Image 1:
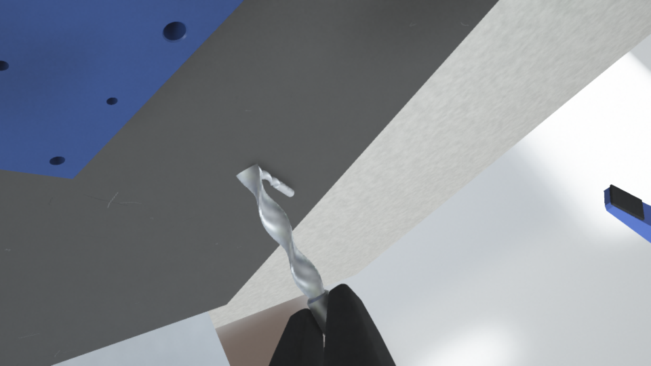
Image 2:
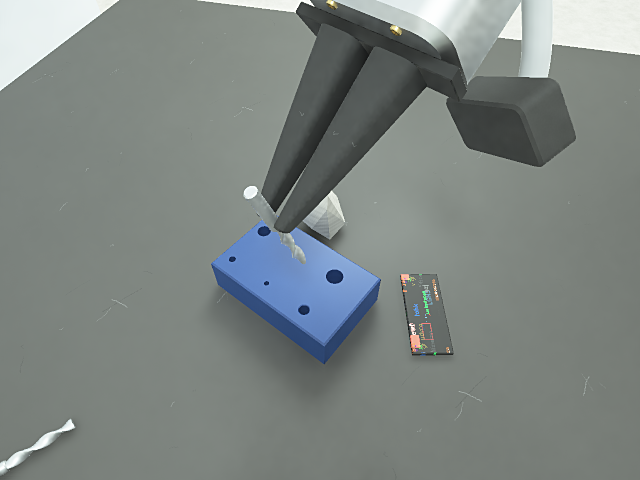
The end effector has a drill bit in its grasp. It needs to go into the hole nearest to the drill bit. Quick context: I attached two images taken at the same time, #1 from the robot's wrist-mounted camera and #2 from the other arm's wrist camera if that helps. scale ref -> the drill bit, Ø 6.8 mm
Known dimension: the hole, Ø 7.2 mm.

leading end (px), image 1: [246, 169]
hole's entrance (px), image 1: [175, 32]
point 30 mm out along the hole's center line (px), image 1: [211, 102]
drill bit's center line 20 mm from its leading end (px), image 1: [283, 235]
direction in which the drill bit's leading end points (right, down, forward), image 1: [-0.49, -0.87, 0.04]
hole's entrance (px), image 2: [304, 309]
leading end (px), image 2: [301, 260]
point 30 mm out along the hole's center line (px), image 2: [302, 284]
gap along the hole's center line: 55.2 mm
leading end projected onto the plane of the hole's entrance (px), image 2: [305, 309]
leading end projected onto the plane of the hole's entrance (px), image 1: [175, 30]
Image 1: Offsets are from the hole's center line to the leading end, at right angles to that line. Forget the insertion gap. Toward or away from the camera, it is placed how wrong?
Too much toward the camera
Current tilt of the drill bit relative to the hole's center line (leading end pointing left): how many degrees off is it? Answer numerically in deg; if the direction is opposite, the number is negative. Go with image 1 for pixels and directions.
2
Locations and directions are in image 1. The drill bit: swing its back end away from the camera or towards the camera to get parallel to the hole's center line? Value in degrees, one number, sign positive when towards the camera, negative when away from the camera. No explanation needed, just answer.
19
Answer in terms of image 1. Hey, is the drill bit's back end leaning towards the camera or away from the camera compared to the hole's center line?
away
